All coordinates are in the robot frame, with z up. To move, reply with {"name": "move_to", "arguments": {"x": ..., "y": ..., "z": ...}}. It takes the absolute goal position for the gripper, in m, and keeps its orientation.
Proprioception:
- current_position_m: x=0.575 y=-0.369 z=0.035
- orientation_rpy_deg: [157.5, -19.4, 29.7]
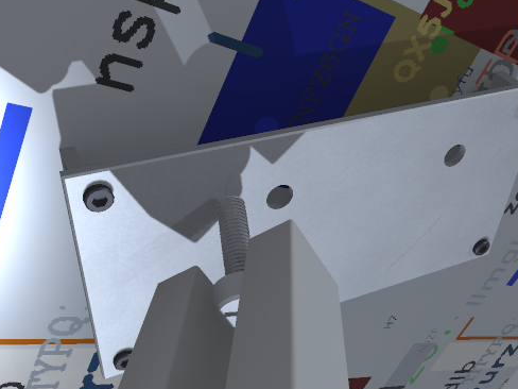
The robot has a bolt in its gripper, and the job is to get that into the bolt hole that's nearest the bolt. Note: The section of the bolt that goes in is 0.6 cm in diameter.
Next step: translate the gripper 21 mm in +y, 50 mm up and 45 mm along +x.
{"name": "move_to", "arguments": {"x": 0.620, "y": -0.348, "z": 0.085}}

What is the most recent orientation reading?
[157.5, -19.4, 29.7]

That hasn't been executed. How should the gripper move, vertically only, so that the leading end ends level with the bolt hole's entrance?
{"name": "move_to", "arguments": {"x": 0.575, "y": -0.369, "z": 0.033}}
